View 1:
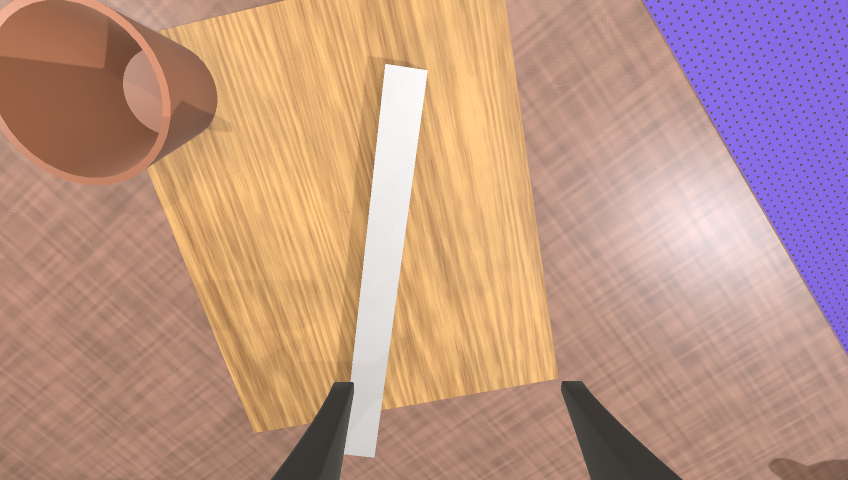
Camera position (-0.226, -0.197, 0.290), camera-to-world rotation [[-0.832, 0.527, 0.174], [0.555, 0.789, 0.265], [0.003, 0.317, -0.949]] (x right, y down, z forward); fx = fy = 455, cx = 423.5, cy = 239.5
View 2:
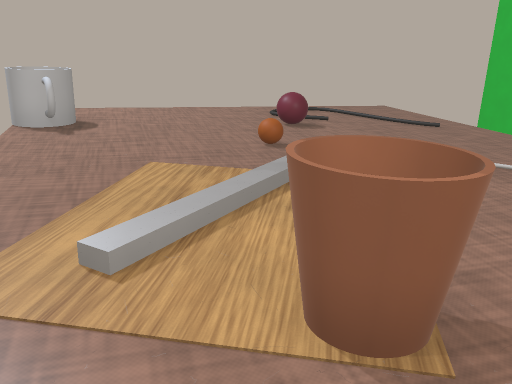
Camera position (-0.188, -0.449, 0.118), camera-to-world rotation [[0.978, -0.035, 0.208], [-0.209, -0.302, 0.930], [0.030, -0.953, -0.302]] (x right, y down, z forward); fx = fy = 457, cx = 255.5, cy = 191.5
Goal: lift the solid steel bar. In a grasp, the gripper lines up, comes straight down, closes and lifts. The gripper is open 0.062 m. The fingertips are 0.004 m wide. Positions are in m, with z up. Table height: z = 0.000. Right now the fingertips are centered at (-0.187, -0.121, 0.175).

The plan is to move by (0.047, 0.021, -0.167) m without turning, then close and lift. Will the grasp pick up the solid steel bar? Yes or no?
Yes

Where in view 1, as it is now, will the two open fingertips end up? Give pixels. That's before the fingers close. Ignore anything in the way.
(351, 287) and (442, 287)

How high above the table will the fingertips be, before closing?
0.008 m

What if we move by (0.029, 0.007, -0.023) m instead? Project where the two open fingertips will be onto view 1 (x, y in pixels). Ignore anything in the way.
(310, 398) and (481, 397)

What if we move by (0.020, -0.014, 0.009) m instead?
(263, 406) and (485, 405)
